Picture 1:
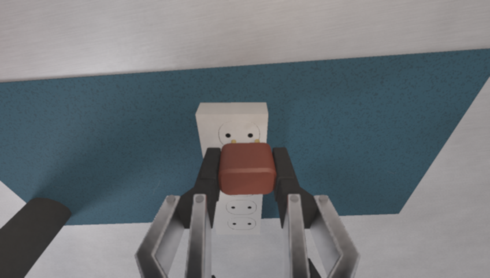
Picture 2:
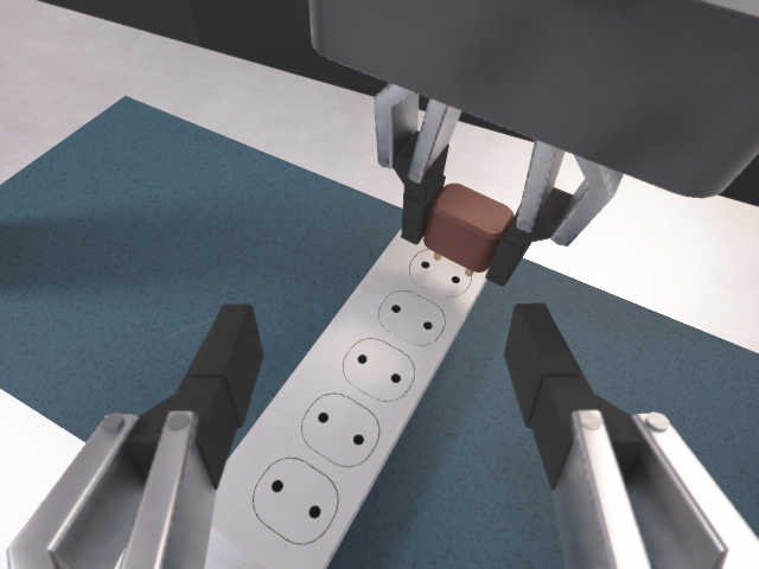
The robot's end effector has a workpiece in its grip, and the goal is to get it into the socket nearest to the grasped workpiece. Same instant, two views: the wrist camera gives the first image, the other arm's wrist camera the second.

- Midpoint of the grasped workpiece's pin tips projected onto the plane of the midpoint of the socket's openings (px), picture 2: [449, 275]
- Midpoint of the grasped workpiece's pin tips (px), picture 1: [245, 140]
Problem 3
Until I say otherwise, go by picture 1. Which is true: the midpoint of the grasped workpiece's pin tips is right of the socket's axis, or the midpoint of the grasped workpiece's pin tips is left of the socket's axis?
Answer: Right
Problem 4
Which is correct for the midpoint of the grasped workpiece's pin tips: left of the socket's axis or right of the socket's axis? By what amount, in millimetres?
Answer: 5.3 mm right
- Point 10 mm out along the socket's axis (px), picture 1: [238, 142]
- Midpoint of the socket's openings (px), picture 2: [440, 272]
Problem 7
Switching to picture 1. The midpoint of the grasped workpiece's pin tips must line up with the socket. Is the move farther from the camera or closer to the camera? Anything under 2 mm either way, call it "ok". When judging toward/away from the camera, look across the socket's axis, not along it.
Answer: ok
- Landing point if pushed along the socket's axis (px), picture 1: [245, 134]
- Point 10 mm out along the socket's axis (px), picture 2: [443, 261]
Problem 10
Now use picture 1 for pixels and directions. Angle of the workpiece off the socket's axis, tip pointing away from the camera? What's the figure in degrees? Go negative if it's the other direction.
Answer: 1
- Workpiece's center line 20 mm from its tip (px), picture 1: [246, 156]
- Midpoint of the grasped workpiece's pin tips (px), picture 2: [452, 265]
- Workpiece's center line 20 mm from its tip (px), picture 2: [461, 242]
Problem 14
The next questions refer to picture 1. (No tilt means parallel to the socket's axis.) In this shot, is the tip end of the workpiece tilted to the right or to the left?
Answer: It's tilted to the left.
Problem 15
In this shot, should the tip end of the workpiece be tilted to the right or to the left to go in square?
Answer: It should be tilted to the right.
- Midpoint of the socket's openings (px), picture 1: [239, 135]
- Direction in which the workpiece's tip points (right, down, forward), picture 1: [-0.03, -0.58, 0.82]
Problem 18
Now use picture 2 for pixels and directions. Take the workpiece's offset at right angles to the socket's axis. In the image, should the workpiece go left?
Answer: Yes
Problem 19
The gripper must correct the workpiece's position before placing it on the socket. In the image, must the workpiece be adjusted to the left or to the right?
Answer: To the left
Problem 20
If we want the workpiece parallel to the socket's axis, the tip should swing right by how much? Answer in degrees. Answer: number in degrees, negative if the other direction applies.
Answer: 2
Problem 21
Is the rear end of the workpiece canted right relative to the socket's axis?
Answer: Yes
